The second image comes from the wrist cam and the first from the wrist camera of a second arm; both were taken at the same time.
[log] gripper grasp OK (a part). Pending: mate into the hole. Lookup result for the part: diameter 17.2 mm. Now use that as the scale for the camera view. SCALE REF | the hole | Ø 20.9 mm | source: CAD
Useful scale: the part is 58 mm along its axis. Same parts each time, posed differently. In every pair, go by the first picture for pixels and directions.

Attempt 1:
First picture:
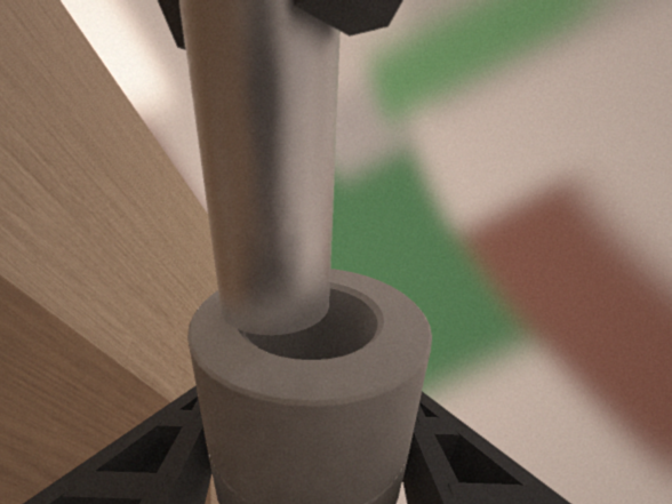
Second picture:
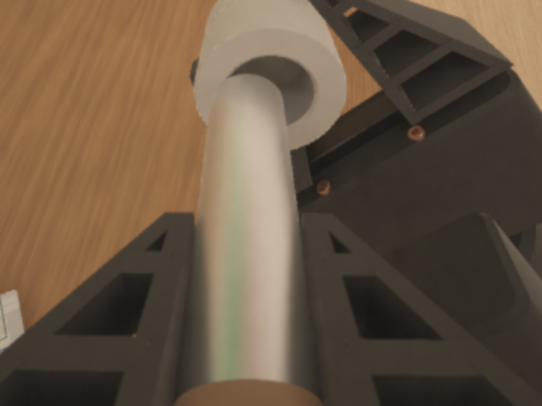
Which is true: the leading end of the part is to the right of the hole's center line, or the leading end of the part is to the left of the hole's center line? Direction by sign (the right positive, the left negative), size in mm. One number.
-5.3
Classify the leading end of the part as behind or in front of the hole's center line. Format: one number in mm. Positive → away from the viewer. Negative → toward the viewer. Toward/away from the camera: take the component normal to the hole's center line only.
2.4
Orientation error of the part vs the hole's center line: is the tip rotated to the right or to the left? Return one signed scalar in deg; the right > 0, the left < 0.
0.3
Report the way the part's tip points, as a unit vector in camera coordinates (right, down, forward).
[0.00, 0.90, 0.43]

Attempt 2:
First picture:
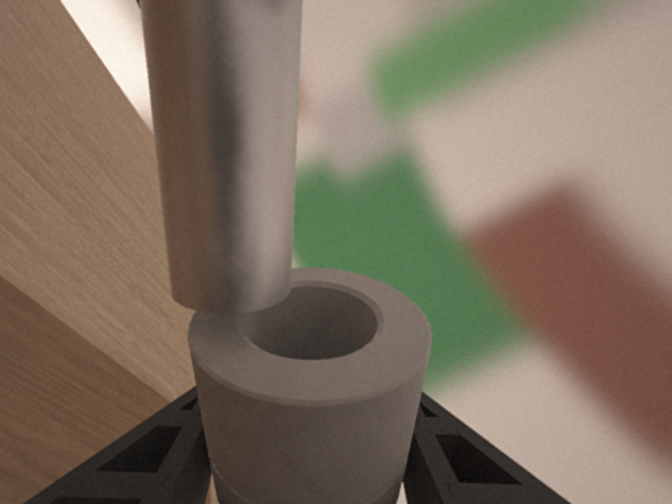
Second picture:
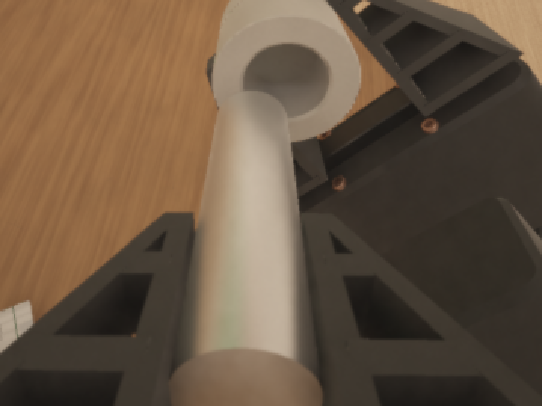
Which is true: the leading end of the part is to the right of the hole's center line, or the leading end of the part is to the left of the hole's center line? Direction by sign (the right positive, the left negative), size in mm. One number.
-11.4
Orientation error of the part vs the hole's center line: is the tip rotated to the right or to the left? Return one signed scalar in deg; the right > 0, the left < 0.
-3.1
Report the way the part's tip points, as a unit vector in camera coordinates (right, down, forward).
[-0.06, 0.93, 0.35]

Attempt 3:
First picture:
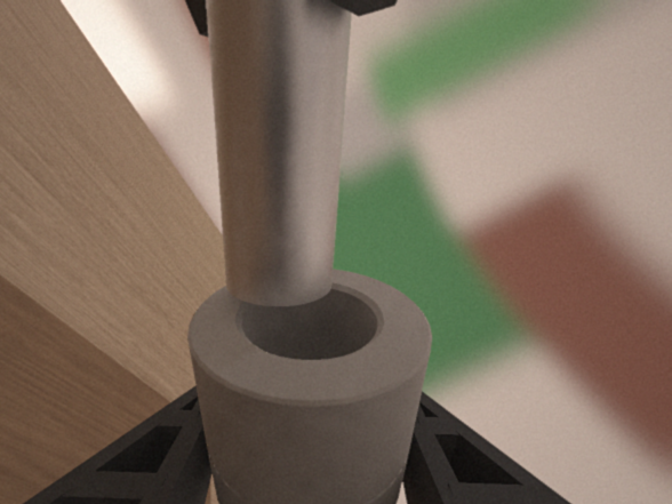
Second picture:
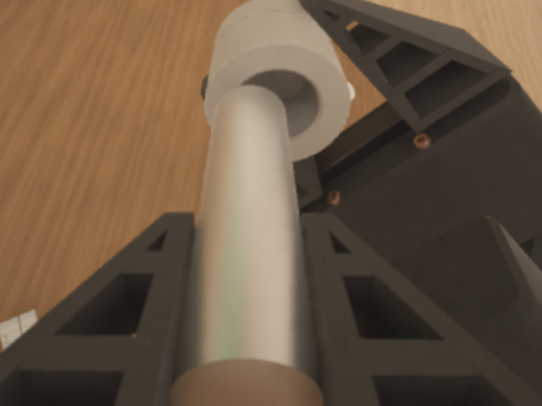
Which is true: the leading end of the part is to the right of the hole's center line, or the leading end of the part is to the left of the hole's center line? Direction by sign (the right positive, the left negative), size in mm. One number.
-4.7
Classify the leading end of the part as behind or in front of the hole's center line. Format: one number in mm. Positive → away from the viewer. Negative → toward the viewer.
4.8
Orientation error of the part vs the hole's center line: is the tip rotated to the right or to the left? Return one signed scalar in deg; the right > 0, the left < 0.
-1.6
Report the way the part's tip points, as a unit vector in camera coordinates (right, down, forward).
[-0.04, 0.92, 0.38]

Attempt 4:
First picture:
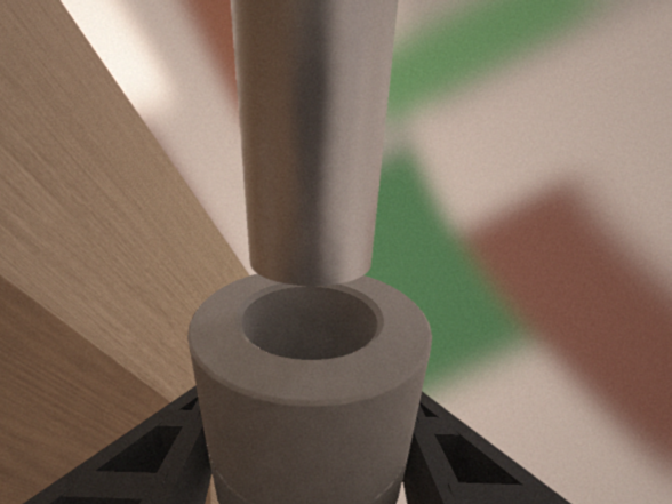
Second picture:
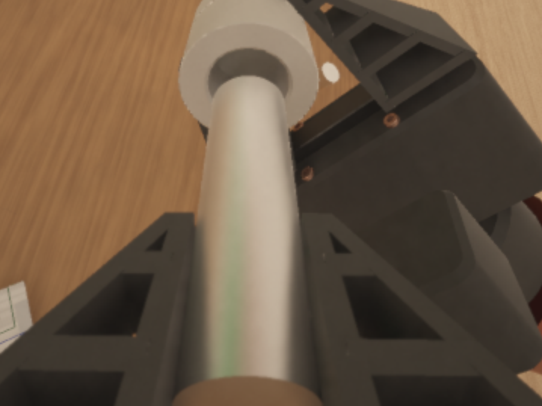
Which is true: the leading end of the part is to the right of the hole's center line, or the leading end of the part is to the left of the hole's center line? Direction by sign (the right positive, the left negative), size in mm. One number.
0.0
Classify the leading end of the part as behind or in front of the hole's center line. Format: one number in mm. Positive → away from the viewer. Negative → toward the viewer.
0.0
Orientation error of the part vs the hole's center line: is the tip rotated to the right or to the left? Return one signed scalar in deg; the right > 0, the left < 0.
0.0
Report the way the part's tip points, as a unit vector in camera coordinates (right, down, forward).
[-0.01, 0.91, 0.41]

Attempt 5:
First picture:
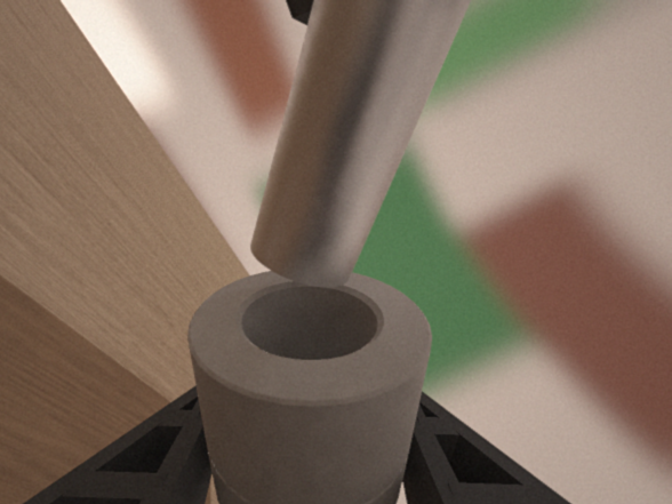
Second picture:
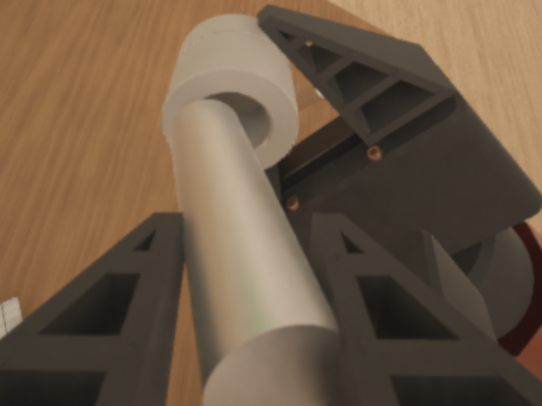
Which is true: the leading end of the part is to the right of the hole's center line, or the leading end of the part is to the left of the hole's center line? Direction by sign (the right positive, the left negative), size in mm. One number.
-1.4
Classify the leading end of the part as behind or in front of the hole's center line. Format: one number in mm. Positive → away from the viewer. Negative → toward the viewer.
6.5
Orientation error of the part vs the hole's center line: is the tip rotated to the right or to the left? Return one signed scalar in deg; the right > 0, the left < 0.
-17.5
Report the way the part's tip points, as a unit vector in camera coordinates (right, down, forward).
[-0.31, 0.85, 0.43]
